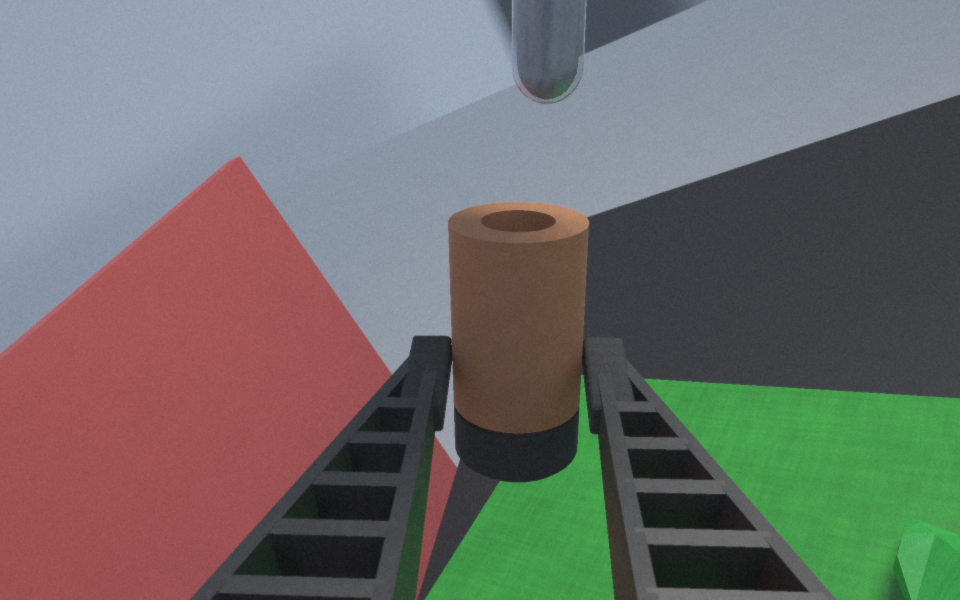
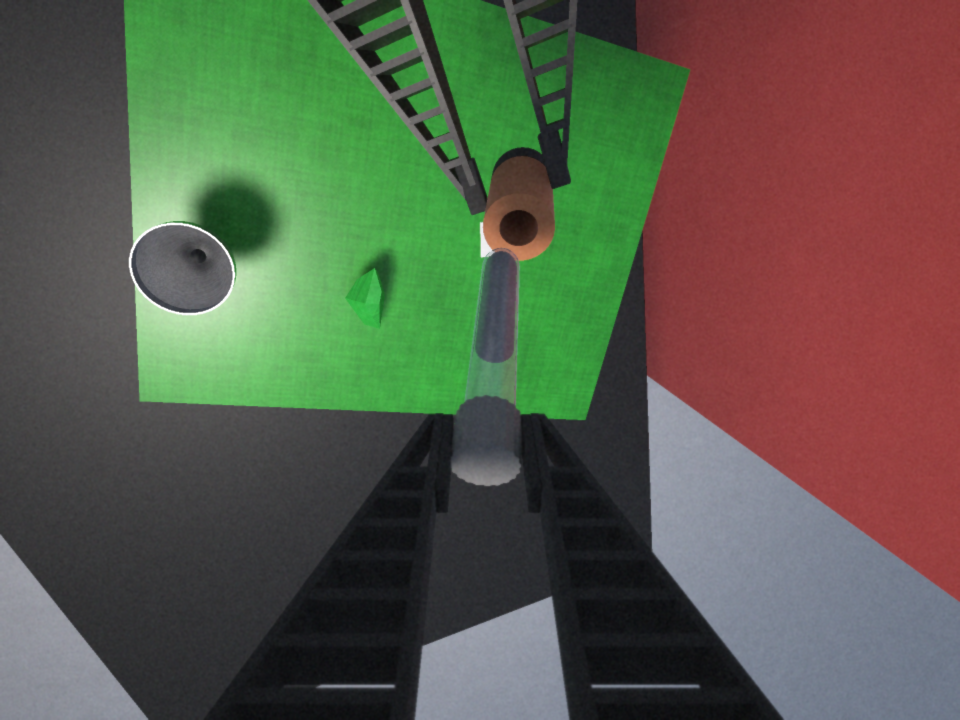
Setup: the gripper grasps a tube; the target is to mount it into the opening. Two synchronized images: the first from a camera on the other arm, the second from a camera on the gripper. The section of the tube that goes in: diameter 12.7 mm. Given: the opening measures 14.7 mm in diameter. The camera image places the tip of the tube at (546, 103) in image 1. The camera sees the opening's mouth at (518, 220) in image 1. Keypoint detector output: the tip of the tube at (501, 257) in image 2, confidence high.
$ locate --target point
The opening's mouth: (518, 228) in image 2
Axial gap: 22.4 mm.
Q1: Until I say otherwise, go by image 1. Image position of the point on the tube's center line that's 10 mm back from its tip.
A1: (548, 44)

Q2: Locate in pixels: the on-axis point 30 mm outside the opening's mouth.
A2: (519, 58)

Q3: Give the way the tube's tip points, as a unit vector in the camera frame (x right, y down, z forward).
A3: [0.01, 0.94, 0.35]

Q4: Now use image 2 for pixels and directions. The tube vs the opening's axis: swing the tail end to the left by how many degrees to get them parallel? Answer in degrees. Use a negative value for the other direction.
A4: +1

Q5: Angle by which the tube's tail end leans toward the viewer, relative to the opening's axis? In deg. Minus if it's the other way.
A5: -2

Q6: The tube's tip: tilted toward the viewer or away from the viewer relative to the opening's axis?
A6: Toward

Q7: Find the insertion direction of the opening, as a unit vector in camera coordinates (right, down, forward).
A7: [0.09, -0.64, 0.76]

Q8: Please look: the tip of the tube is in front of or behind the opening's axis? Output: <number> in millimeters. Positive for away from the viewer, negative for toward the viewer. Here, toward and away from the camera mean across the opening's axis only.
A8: 0

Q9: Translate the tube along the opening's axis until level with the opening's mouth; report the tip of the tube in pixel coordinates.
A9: (504, 228)

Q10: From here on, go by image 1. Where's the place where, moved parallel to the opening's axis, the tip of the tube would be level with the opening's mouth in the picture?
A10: (543, 223)

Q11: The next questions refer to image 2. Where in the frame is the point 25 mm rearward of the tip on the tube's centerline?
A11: (498, 299)

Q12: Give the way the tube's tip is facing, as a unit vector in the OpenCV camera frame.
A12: [0.07, -0.67, 0.74]
